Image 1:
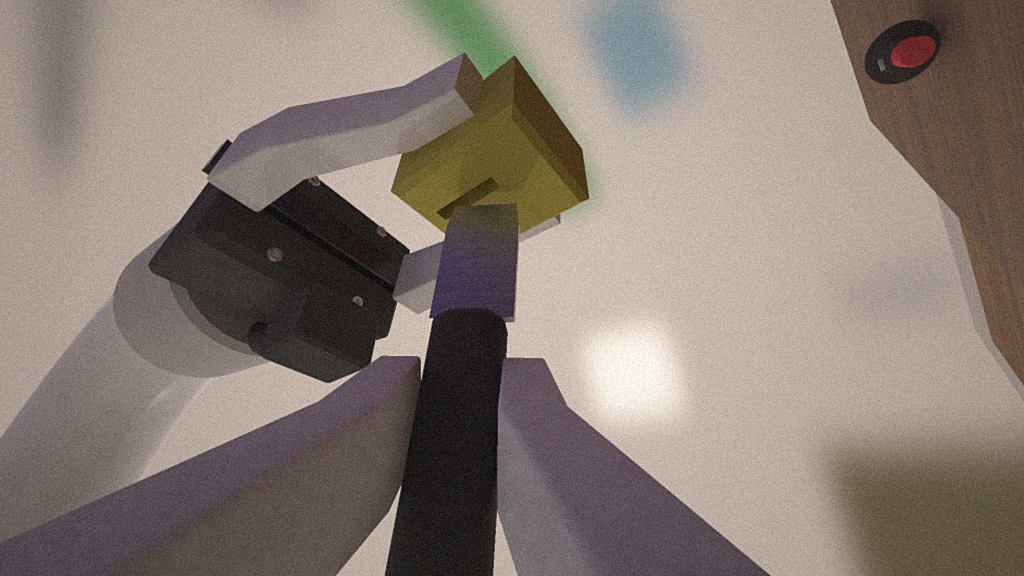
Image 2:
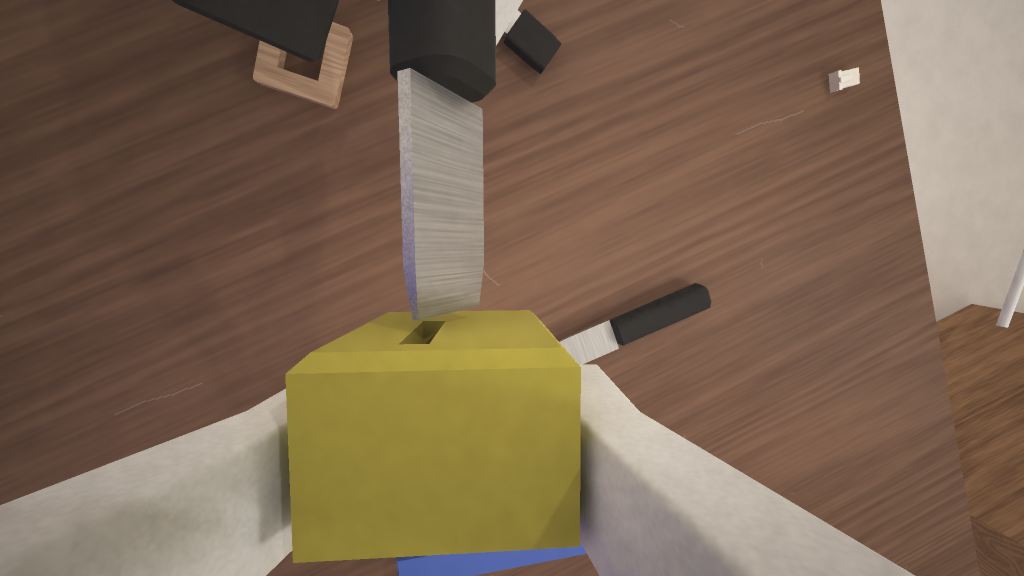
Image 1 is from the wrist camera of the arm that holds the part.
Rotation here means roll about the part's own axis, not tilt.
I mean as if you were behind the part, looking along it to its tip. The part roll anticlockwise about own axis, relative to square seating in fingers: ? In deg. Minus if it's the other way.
+6
